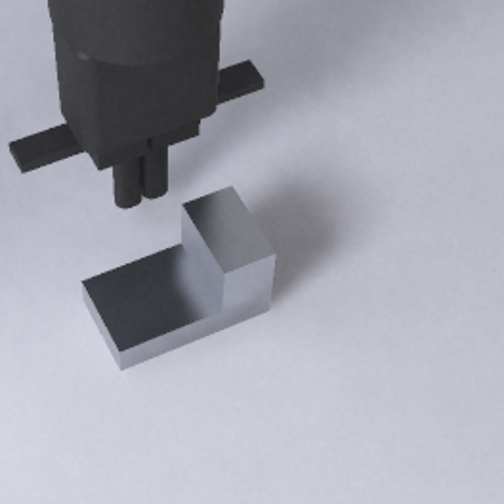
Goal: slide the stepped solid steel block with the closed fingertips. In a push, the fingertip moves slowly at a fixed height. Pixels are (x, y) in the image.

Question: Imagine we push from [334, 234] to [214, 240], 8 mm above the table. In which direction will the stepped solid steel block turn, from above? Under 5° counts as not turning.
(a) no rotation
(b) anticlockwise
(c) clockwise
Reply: b
